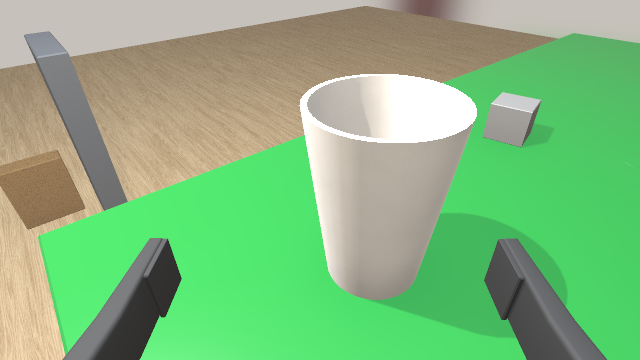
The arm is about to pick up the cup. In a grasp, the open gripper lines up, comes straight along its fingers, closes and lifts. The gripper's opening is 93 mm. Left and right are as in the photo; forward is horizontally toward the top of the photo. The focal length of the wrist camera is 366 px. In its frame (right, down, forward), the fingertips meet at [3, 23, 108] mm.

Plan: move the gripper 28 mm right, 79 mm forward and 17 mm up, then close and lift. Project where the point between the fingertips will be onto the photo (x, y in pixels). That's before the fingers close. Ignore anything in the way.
[389, 101]

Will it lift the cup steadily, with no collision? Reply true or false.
true

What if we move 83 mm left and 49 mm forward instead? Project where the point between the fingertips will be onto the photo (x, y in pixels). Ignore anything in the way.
[124, 172]

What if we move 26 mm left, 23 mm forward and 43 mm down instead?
[267, 291]
